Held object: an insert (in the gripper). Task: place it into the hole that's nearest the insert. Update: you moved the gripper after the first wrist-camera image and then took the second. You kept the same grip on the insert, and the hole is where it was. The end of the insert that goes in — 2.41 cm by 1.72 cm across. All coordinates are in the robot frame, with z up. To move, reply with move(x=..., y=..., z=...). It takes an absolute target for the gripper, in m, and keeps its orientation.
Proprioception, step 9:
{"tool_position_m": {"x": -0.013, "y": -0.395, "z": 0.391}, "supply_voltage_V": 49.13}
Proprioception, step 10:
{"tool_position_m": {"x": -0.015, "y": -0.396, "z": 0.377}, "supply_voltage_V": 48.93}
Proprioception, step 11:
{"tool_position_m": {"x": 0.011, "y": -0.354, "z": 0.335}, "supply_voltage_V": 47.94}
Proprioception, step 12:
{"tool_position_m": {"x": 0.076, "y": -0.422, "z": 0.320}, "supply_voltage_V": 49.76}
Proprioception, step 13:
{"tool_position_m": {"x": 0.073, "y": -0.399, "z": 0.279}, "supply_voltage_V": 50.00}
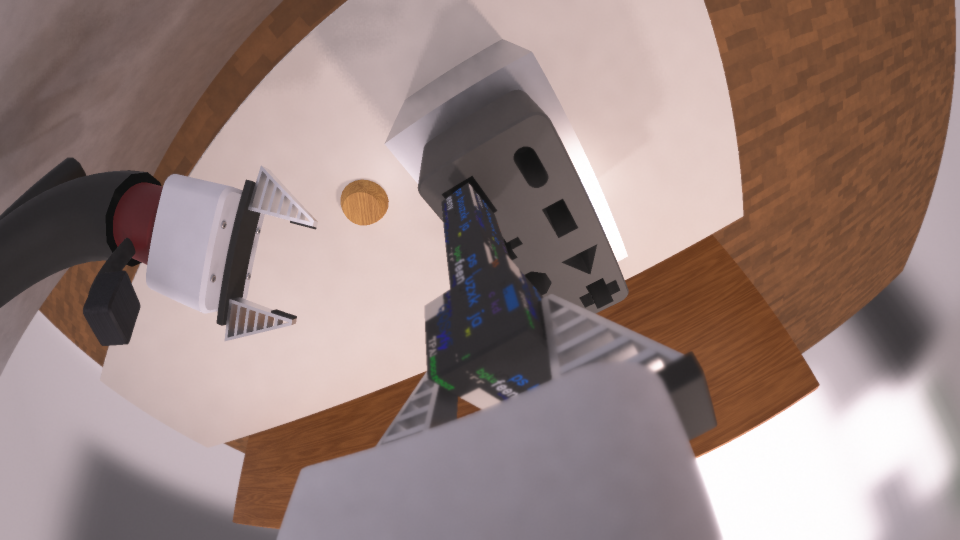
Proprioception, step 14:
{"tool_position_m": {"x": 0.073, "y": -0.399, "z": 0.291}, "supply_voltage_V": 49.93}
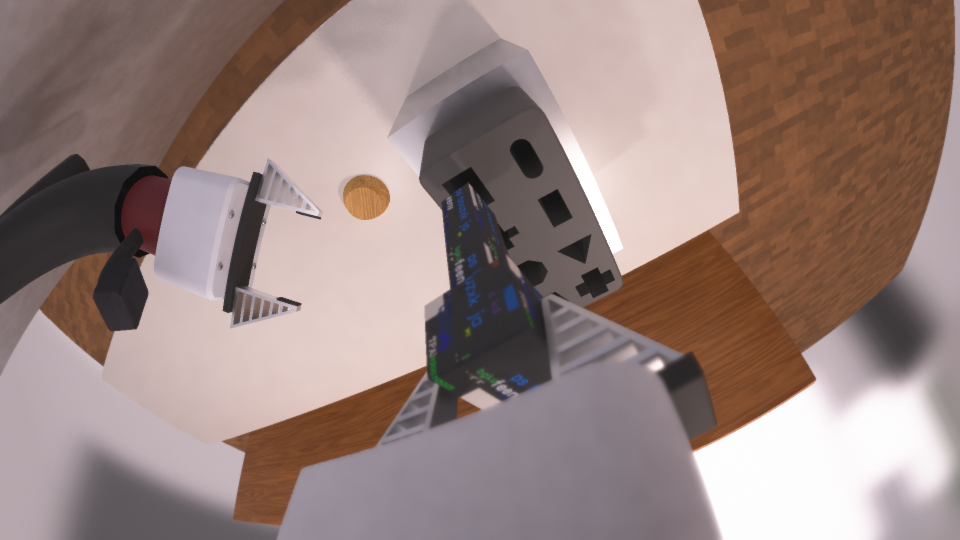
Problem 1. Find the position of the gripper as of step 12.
{"x": 0.076, "y": -0.422, "z": 0.320}
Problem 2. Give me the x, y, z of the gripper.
{"x": 0.073, "y": -0.399, "z": 0.291}
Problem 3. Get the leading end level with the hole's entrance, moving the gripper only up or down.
move(x=0.073, y=-0.399, z=0.270)
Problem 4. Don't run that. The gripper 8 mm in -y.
move(x=0.073, y=-0.407, z=0.291)
